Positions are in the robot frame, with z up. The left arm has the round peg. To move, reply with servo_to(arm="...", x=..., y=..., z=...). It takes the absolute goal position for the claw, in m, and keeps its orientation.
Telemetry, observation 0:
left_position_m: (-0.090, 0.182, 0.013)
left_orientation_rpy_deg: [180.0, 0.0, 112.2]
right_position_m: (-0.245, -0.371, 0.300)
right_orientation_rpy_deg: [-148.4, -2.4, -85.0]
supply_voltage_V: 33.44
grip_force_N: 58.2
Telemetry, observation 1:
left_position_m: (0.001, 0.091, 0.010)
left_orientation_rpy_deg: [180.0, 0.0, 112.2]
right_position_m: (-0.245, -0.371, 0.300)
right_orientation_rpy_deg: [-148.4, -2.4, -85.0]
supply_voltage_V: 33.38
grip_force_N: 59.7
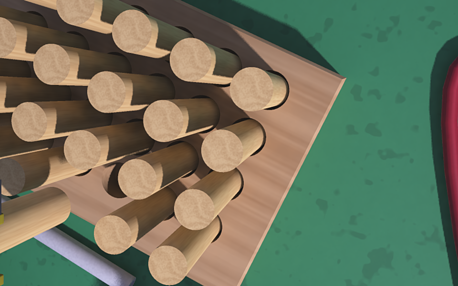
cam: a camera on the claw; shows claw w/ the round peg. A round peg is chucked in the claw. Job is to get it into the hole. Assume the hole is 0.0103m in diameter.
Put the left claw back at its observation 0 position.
servo_to(arm="left", x=-0.090, y=0.182, z=0.013)
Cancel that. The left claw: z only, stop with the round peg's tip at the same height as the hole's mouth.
servo_to(arm="left", x=0.001, y=0.091, z=-0.019)
